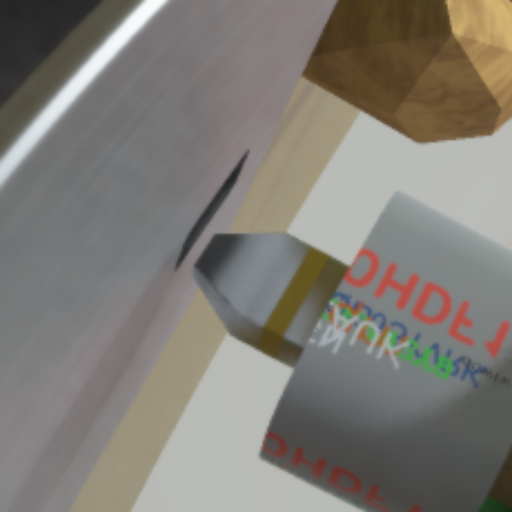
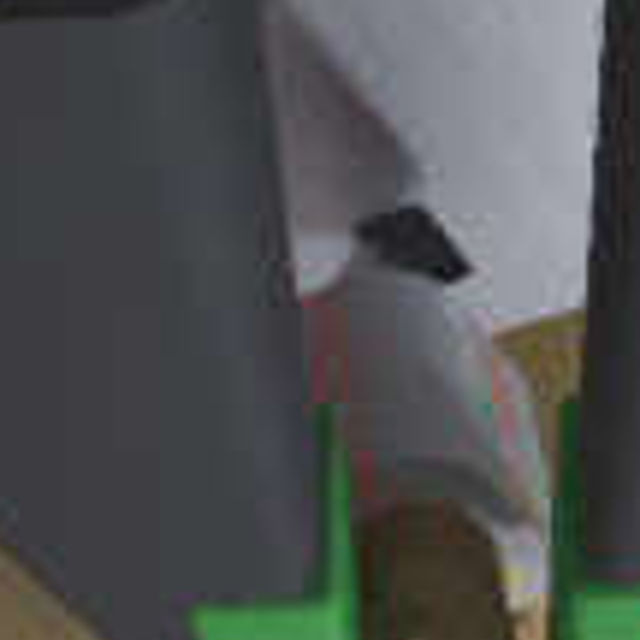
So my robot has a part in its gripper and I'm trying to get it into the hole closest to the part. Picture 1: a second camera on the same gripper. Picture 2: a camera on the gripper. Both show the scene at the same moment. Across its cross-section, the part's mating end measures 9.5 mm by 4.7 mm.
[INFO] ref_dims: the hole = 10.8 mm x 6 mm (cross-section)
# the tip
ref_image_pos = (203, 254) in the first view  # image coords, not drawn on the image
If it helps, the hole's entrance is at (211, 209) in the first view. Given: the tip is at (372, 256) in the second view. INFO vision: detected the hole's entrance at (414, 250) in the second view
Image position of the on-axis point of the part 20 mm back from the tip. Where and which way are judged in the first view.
(402, 359)
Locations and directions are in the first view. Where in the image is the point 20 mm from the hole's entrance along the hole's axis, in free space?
(404, 326)
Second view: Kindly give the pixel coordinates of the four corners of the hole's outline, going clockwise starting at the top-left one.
(353, 227), (417, 204), (472, 273), (411, 294)
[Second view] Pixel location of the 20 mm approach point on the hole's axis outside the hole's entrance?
(425, 447)
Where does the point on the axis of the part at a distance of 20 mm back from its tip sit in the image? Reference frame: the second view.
(405, 446)
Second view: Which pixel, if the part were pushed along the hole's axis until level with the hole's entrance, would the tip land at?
(371, 243)
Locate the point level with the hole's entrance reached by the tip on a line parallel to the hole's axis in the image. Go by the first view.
(191, 247)
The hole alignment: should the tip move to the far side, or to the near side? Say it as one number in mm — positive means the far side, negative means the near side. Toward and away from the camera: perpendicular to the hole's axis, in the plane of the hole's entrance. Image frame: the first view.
-0.9
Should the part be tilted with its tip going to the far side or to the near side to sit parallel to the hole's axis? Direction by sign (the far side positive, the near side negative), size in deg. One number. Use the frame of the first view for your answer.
-5.5
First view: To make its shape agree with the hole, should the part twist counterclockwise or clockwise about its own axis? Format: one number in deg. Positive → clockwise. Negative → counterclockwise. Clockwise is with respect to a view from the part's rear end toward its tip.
1.6
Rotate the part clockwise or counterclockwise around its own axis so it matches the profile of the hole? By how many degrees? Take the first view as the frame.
clockwise, 1.6°
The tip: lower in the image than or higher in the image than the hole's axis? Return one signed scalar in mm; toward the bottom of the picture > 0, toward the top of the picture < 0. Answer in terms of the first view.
3.7
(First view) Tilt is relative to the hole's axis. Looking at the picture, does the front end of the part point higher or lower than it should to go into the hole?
lower
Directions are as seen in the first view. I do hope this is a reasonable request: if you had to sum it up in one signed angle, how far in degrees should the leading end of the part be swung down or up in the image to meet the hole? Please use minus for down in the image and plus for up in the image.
+3.2°
